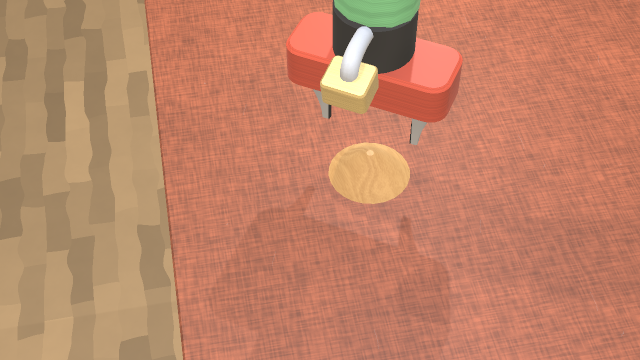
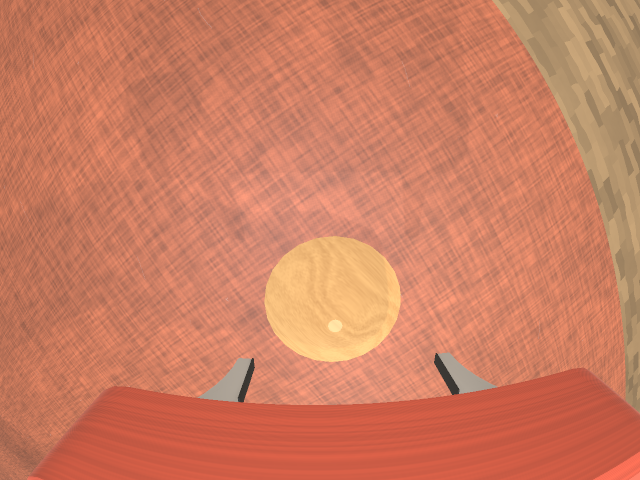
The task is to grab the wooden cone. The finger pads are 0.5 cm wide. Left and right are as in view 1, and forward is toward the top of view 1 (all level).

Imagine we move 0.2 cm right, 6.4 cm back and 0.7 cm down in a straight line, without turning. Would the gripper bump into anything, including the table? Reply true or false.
false
